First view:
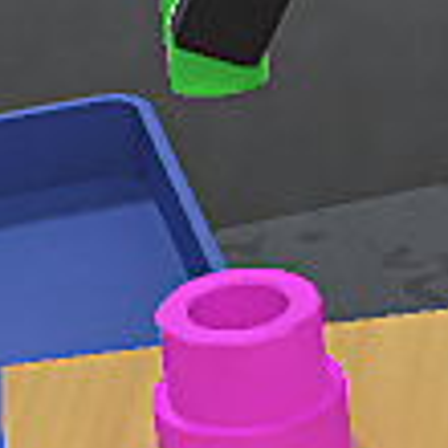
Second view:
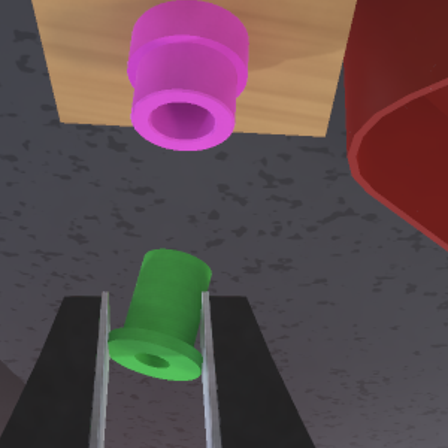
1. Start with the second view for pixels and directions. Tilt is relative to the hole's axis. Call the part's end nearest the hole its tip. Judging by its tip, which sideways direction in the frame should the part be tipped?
Left
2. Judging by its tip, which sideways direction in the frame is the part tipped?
Right
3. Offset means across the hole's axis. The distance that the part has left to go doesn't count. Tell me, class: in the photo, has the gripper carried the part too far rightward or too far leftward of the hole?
It has carried it too far rightward.
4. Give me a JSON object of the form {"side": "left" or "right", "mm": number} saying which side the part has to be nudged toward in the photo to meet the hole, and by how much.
{"side": "left", "mm": 1.5}
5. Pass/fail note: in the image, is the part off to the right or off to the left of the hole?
Off to the right
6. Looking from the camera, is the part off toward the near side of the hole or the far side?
Near side
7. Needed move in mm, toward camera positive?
-1.3 mm
